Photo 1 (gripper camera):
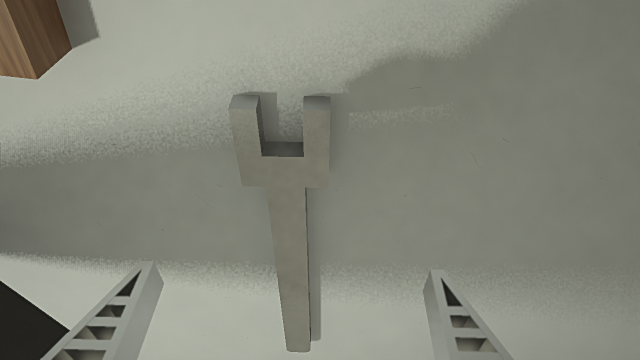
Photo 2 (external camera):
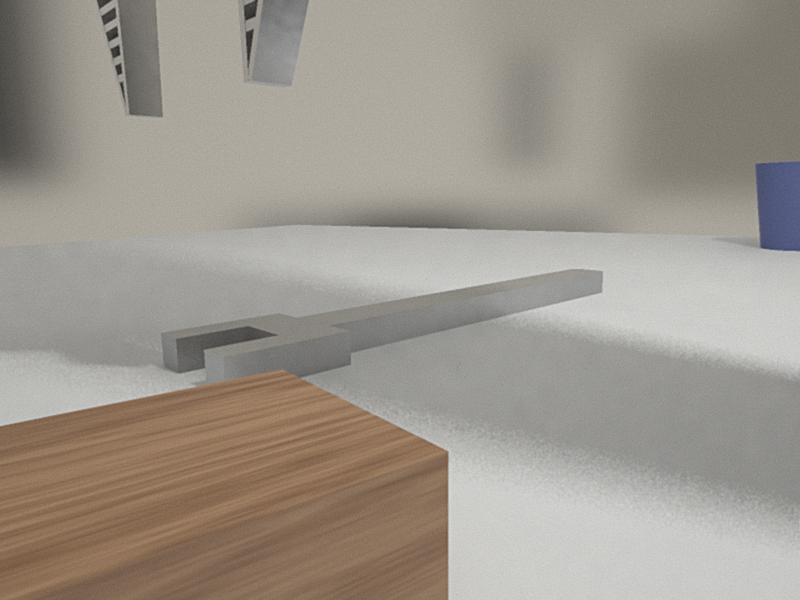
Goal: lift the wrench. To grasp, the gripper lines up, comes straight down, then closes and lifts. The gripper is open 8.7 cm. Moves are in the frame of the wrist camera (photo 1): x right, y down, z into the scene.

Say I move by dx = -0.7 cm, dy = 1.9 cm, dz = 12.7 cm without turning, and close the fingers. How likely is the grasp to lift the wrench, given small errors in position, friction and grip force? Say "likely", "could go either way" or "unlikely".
could go either way
